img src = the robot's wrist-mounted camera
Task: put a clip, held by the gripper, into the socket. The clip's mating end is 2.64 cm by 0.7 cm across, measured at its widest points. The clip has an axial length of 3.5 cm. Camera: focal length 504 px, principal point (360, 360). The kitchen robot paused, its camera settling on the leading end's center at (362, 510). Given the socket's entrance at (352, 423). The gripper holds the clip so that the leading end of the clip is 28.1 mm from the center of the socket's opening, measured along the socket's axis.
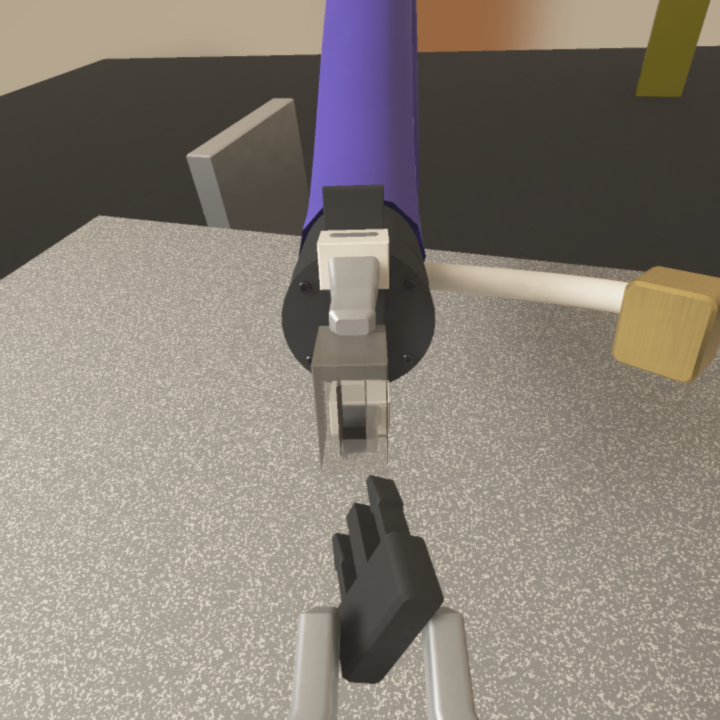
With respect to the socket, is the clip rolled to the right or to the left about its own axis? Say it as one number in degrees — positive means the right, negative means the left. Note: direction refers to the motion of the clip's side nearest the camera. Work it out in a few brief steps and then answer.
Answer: Across its leading end, its midline runs from (349, 507) to (374, 512)
Matched to the socket, that would run from (348, 512) to (375, 508)
So it's rolled about 27° to the right
Answer: 27
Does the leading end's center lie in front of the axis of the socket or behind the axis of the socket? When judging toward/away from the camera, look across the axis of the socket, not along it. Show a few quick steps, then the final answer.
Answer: Leading end at (362, 510), socket at (352, 423)
Gap along the axis ≈ 28.1 mm
Pushed straight in, it lands at (363, 441)
Its miss has a component of 17.1 px away from the viewer
Scale that way ≈ 2.65 px/mm
Offset = 17.1 / 2.65 = 6.5 mm
Answer: Behind
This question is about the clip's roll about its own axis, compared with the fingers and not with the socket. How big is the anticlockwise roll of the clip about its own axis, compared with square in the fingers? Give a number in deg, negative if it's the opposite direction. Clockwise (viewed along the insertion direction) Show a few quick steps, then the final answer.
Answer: Across its leading end, its midline runs from (349, 507) to (374, 512)
Square in the fingers, that would run from (348, 512) to (375, 508)
So it's rolled about 27° clockwise
Answer: -27
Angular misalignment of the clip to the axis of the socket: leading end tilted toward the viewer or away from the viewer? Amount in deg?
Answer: Toward, 2°
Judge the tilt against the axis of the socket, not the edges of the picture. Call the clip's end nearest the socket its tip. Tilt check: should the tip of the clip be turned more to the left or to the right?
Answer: right
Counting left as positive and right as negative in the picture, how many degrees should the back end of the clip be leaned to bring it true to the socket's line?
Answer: 11°
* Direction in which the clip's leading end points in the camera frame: [-0.17, -0.51, 0.84]
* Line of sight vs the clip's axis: 49°
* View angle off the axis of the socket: 37°
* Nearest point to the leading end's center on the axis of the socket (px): (348, 491)
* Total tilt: 11°
